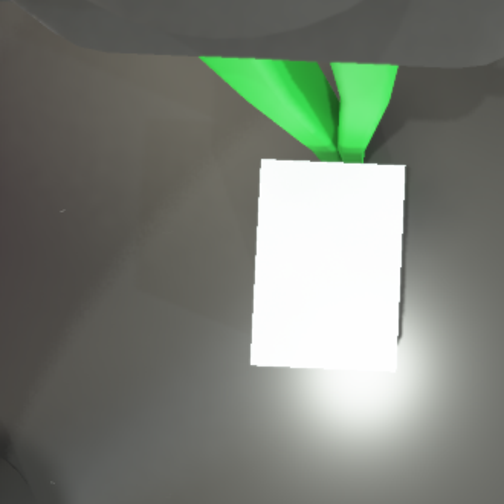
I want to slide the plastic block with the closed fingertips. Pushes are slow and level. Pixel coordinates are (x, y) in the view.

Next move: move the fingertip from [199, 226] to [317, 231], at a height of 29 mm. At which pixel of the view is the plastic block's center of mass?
[335, 267]

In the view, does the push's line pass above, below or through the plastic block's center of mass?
Above it

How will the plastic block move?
It slides, and turns clockwise by about 15° (seen from above).
